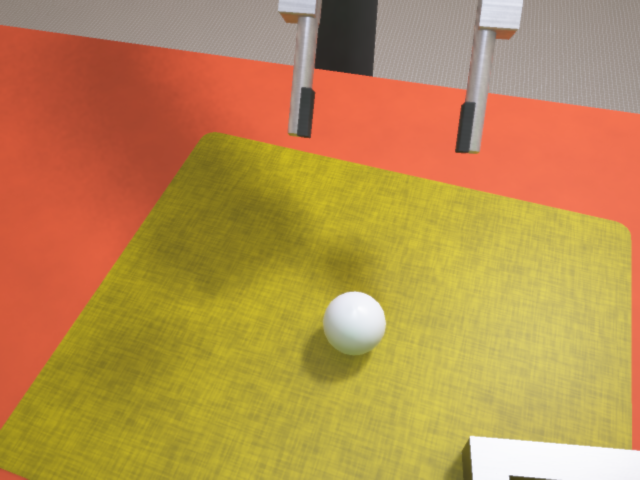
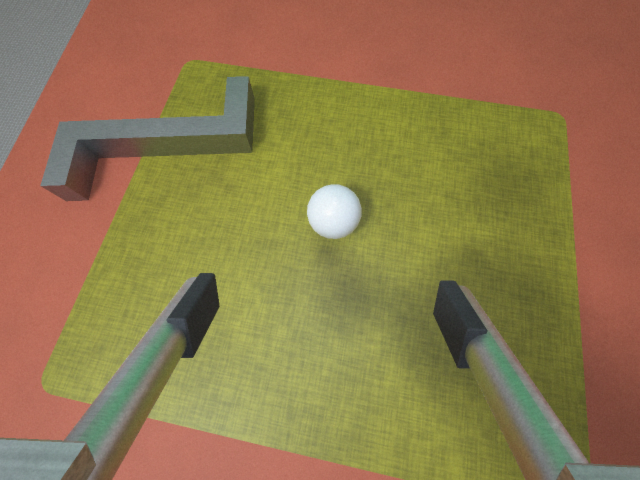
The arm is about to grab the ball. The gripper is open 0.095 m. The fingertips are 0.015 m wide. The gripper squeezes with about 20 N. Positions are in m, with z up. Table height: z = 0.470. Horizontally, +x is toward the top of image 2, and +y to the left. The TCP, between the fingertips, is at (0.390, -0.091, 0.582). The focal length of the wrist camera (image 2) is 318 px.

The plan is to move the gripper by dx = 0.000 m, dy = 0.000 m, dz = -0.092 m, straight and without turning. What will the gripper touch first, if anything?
Nothing

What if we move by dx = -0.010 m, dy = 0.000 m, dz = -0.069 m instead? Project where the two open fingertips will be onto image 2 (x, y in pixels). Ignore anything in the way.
(250, 325) and (401, 331)

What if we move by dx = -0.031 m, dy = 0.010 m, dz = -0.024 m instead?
(205, 365) and (405, 372)

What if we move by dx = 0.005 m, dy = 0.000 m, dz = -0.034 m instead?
(238, 293) and (413, 299)

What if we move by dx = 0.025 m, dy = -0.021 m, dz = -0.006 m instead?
(270, 242) and (469, 247)
